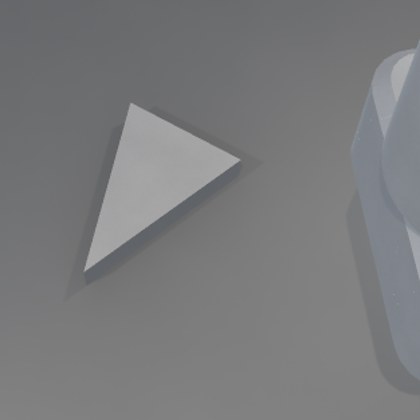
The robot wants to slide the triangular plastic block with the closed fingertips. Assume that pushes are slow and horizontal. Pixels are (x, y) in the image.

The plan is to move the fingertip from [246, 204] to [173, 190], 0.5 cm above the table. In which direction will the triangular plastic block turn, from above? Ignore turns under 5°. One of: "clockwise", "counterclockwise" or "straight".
counterclockwise
